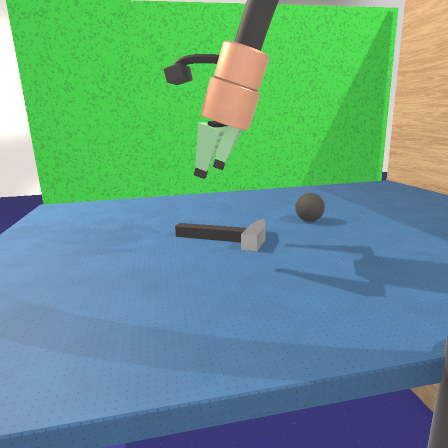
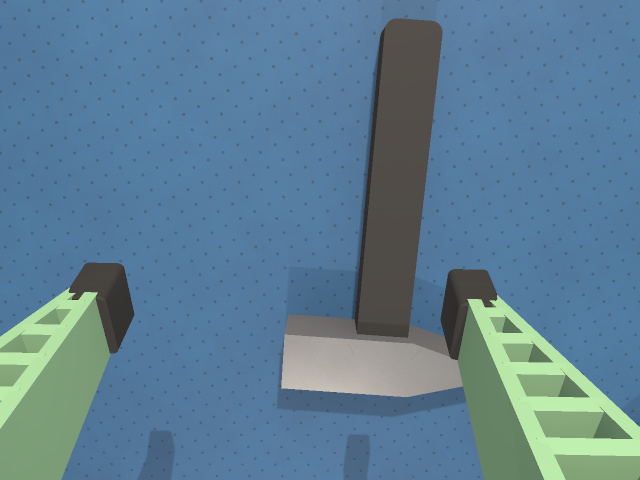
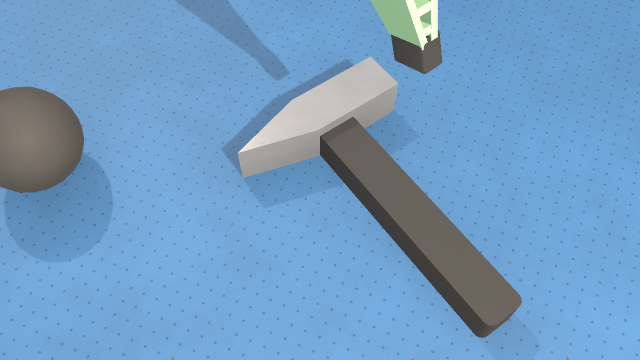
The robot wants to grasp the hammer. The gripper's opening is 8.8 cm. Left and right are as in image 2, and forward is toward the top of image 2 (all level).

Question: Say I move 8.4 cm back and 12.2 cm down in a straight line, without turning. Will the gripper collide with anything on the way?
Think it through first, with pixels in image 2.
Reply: Path of the gripper's tip: (286, 293) to (304, 373)
Height above the table: 13.7 cm to 1.5 cm
After 12.9 cm, a finger hits the hammer at (393, 382).
Answer: Yes
